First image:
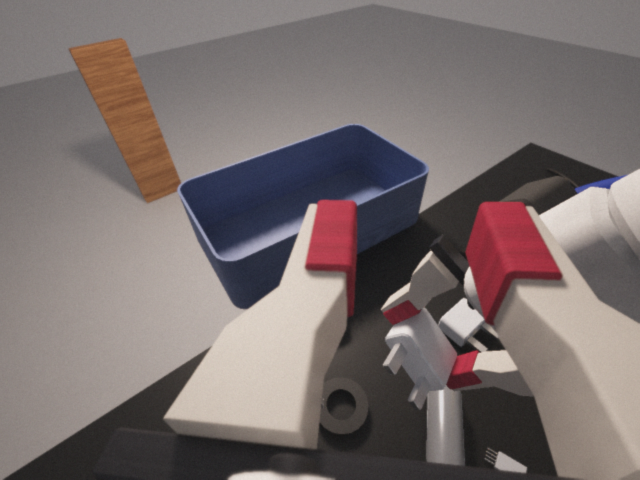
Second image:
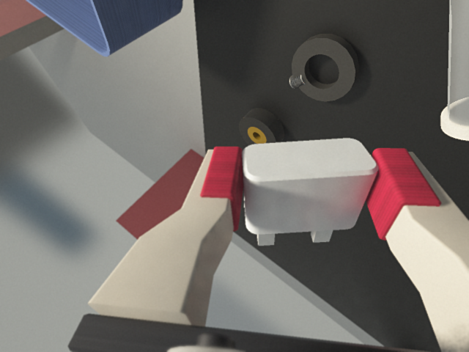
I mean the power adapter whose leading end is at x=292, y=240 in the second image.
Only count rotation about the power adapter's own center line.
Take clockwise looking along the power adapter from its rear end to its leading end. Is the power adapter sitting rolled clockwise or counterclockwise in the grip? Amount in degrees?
Counterclockwise, 9°
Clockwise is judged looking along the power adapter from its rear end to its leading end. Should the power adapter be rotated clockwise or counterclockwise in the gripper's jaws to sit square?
Clockwise
